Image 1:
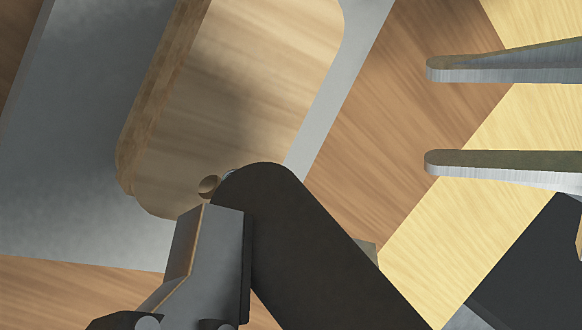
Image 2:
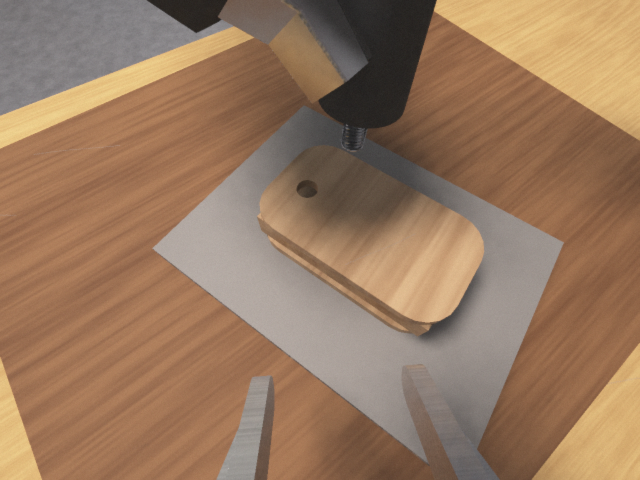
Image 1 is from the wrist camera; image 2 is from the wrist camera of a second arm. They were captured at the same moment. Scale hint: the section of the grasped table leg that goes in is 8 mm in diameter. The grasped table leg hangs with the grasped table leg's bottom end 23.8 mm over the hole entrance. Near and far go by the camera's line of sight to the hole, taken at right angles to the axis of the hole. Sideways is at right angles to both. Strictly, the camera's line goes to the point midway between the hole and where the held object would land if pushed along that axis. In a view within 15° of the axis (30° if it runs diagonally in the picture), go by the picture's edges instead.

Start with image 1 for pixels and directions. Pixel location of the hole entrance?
(210, 187)
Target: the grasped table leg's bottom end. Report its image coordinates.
(233, 181)
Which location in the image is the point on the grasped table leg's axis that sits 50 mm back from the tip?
(319, 285)
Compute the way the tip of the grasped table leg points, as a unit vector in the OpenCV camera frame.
[-0.43, -0.39, 0.81]
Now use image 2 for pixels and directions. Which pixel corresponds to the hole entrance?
(307, 188)
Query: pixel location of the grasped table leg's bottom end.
(351, 144)
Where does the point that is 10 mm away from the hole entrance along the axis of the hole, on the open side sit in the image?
(306, 173)
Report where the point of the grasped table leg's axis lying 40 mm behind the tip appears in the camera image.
(381, 5)
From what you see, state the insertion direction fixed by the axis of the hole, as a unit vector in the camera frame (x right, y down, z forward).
[-0.01, 0.42, 0.91]
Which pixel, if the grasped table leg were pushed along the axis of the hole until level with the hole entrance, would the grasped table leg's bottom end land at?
(345, 186)
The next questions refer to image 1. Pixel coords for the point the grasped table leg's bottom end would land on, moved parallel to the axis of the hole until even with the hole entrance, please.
(199, 146)
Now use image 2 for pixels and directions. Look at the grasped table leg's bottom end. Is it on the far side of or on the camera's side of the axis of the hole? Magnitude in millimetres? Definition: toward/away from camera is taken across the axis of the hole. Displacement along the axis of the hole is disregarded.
Far side, 2.2 mm
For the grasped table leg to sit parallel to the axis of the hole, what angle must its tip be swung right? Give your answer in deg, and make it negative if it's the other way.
3.4
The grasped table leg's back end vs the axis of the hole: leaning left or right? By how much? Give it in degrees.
Right, 3.4 degrees
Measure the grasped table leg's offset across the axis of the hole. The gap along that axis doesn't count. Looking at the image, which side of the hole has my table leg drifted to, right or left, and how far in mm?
Right, 15.5 mm
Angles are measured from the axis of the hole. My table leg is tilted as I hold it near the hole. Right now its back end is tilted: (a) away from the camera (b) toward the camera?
a
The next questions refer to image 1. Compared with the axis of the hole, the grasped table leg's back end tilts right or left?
Left
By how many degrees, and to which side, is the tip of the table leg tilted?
2.8° to the right
